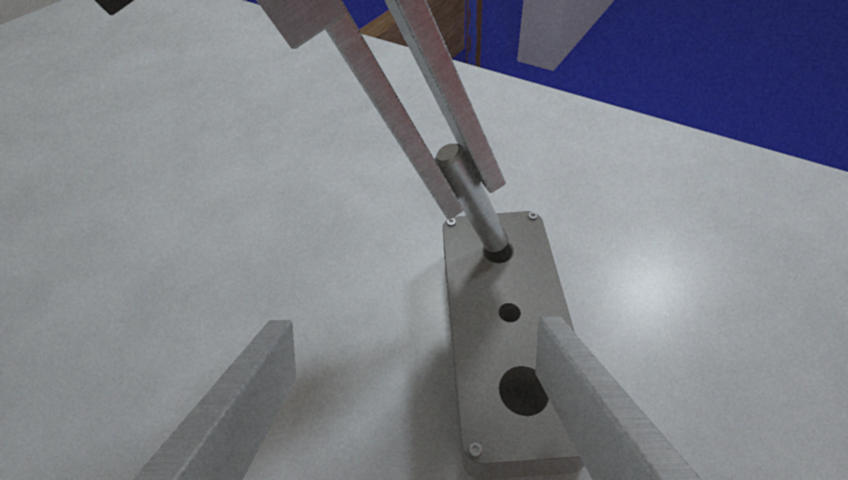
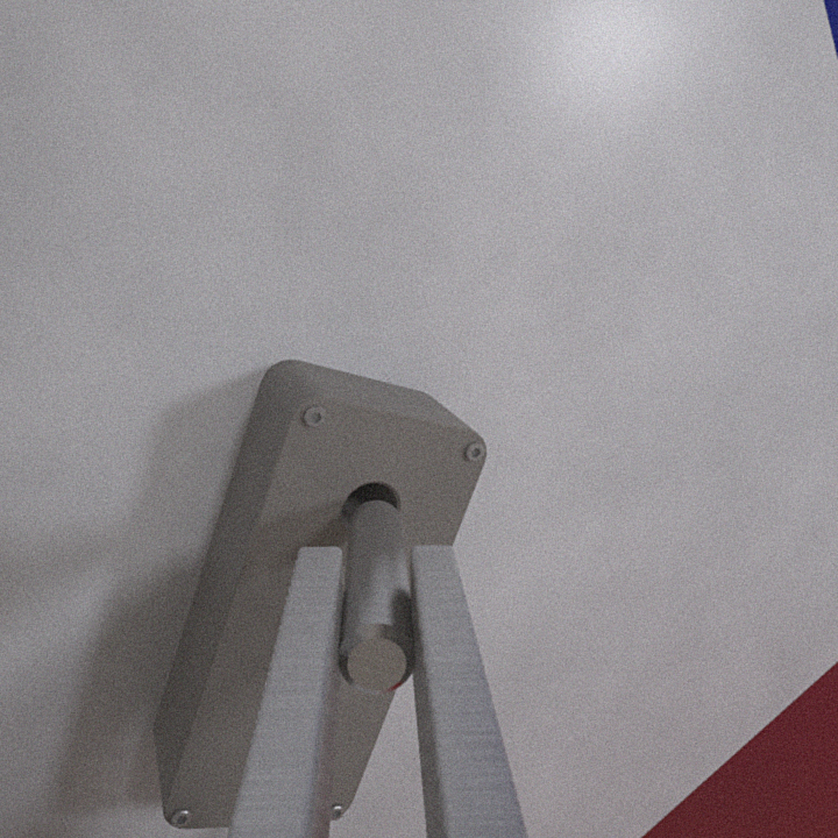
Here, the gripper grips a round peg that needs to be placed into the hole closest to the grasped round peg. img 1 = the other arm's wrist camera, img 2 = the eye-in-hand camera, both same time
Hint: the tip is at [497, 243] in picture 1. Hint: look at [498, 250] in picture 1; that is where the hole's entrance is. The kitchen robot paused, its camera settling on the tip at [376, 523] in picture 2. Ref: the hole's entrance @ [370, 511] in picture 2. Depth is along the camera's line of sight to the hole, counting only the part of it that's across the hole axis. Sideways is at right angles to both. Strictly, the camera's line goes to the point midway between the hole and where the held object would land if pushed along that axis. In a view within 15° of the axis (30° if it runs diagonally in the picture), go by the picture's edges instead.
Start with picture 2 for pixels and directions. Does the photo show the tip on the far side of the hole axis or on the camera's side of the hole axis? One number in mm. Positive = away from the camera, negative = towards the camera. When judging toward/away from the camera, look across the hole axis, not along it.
-1

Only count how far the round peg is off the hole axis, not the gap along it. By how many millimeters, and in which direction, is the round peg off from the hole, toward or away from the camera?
1 mm toward the camera

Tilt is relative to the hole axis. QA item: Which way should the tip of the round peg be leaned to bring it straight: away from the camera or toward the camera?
The tip should be leaned 18° toward the camera.

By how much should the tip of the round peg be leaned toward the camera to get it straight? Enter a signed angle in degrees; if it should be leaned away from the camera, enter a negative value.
18°

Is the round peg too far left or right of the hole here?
left

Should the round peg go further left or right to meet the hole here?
right

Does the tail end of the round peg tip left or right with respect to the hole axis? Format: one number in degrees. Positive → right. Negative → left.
-12

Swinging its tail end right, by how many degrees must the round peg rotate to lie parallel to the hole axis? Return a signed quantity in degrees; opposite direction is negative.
12
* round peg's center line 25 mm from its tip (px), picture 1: [481, 214]
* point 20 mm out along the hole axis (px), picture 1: [500, 227]
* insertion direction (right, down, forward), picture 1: [0.05, 0.62, 0.78]
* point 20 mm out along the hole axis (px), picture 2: [397, 547]
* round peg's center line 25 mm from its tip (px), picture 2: [376, 561]
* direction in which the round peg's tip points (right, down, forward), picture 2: [-0.04, -0.21, 0.98]
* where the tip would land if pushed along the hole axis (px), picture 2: [367, 511]
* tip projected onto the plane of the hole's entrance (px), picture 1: [496, 251]
